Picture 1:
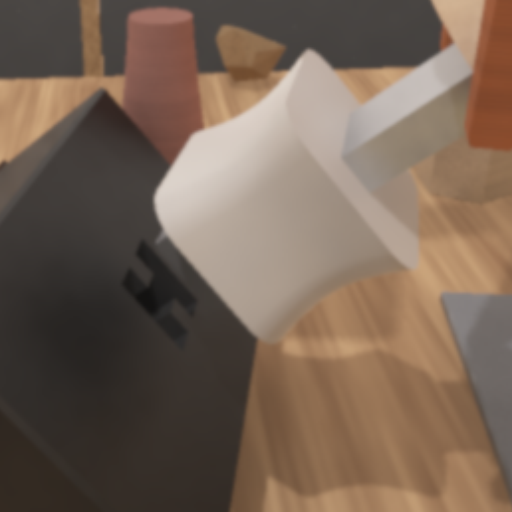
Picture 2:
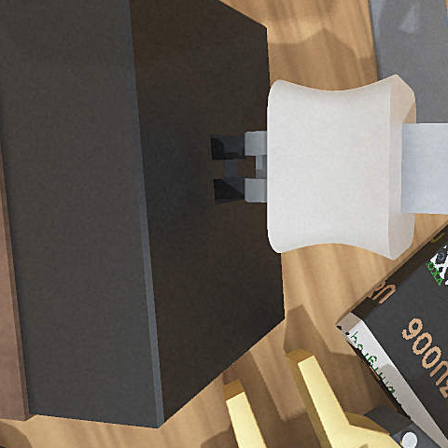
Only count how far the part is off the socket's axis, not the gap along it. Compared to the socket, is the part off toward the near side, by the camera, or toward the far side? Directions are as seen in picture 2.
Toward the near side, 2.3 mm.

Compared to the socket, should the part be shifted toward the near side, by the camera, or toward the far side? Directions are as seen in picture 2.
Toward the far side, 2.3 mm.

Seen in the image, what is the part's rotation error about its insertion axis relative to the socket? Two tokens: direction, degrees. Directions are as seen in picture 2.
clockwise 2.7

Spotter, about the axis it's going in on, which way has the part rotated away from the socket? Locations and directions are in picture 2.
Clockwise

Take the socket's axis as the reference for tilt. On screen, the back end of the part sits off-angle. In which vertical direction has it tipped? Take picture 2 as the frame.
Down

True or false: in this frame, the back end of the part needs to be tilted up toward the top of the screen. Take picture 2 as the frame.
True
